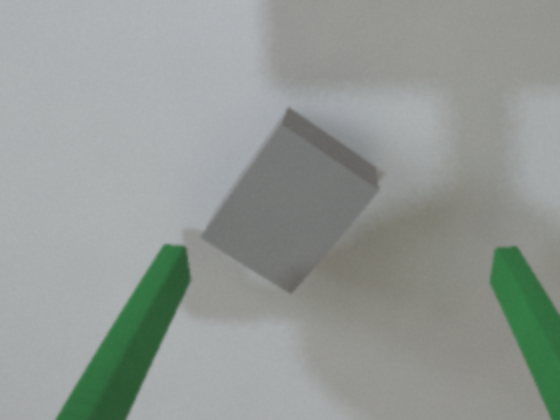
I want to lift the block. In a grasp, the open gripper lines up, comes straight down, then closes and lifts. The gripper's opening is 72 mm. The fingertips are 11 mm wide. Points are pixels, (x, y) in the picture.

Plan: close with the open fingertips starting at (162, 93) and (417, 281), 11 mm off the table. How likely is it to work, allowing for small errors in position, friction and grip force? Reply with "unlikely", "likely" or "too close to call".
too close to call
